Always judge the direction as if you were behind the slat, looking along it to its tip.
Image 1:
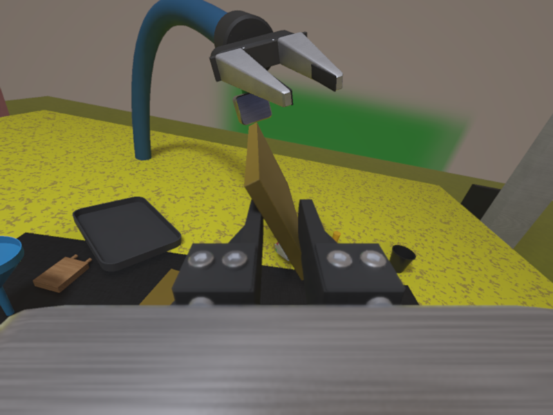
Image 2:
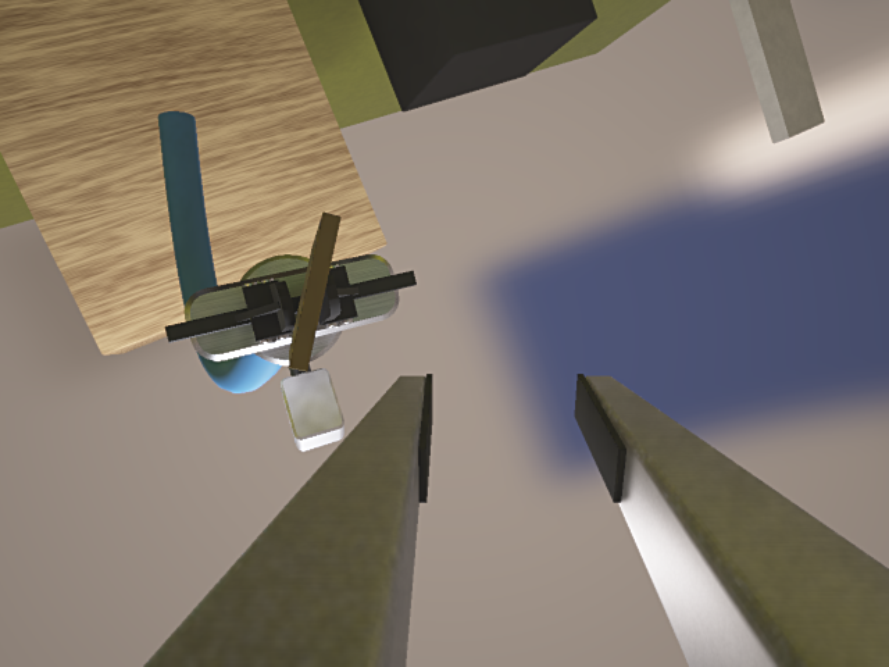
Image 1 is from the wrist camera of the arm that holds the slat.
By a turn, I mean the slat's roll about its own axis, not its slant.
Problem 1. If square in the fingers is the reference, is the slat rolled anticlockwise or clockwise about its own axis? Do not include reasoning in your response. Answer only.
anticlockwise
